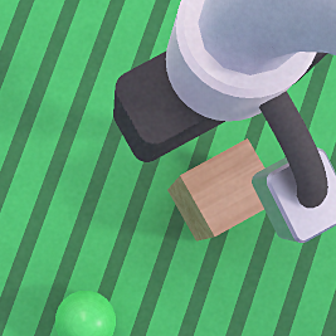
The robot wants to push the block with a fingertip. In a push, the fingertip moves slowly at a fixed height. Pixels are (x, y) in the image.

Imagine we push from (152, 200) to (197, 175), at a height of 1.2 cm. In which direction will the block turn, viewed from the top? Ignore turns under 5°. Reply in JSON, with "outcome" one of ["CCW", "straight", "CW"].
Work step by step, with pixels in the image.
In the image, it goes mostly right.
The center of mass is at (219, 194). Projected to the push's height, it's at (213, 198).
The push's line passes above the center of mass.
Pushing right, above the center of mass, turns it clockwise.
Answer: {"outcome": "CW"}
